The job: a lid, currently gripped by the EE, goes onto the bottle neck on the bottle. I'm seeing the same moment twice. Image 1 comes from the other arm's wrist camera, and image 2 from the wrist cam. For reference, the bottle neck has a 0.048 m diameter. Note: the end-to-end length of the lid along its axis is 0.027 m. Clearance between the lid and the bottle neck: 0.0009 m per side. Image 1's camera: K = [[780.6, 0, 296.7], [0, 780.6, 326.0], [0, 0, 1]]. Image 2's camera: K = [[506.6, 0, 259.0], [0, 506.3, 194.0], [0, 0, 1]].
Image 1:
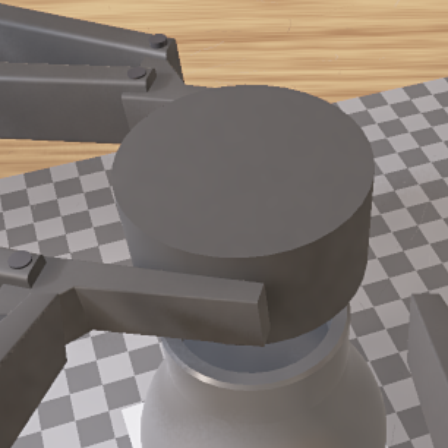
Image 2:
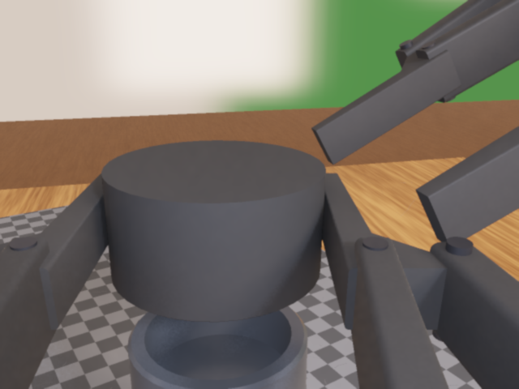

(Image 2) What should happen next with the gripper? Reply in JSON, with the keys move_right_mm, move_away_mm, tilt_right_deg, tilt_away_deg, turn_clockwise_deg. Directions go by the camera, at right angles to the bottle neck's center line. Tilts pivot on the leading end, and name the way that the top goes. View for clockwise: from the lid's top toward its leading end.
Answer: {"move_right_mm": -0.2, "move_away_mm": -0.5, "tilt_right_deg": -1, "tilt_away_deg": 0, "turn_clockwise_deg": 0}
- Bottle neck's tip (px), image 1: x=254, y=308
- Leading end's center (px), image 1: x=251, y=253
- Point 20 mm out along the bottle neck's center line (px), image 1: x=249, y=251
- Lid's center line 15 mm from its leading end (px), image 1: x=247, y=205
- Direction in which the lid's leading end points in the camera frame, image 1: [0.02, 0.62, 0.78]
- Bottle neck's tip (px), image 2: x=218, y=330
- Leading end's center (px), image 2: x=217, y=264
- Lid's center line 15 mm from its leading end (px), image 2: x=216, y=210
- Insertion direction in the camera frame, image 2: [0.00, 0.94, 0.33]
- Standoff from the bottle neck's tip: 20 mm
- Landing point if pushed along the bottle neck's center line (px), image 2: x=219, y=329
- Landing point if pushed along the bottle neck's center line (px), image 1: x=256, y=309
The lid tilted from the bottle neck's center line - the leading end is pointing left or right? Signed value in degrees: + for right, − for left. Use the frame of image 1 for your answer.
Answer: 0
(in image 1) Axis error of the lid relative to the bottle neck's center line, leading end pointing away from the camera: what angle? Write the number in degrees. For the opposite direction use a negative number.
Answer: +1
